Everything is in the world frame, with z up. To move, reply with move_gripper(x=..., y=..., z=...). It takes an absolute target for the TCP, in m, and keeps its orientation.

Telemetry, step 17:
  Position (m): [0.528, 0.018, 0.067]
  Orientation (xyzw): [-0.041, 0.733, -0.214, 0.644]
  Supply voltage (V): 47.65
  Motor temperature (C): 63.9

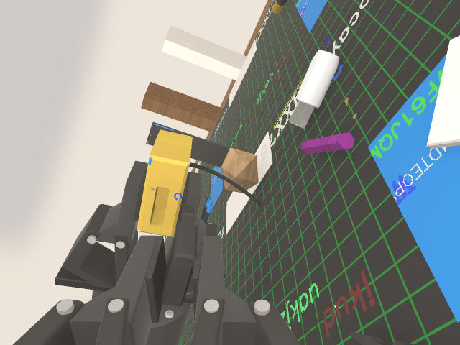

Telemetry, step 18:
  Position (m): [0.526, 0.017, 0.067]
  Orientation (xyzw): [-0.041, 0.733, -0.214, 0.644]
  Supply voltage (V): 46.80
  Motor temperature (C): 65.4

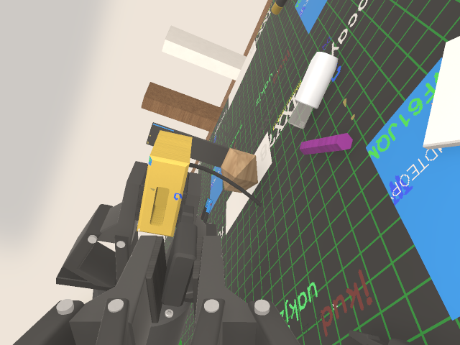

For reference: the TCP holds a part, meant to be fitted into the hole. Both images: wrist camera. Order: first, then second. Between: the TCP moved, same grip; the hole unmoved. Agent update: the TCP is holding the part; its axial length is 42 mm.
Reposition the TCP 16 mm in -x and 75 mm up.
move_gripper(x=0.510, y=0.017, z=0.142)
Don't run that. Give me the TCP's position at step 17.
[0.528, 0.018, 0.067]
